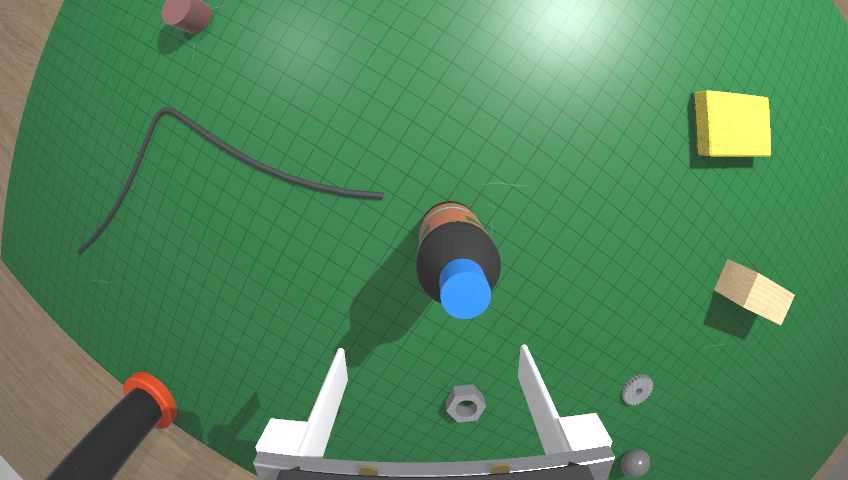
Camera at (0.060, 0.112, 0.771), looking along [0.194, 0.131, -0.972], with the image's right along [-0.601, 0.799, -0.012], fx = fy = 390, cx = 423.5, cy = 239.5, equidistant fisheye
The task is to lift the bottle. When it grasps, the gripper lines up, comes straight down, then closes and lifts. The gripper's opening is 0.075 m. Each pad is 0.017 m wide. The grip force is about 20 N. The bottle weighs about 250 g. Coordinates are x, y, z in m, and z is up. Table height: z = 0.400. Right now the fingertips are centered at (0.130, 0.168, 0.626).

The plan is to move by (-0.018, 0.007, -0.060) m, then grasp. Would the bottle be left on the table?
No

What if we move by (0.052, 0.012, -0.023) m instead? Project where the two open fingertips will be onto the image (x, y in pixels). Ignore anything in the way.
(323, 414) and (460, 416)

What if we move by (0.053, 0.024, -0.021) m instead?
(340, 428) and (476, 428)
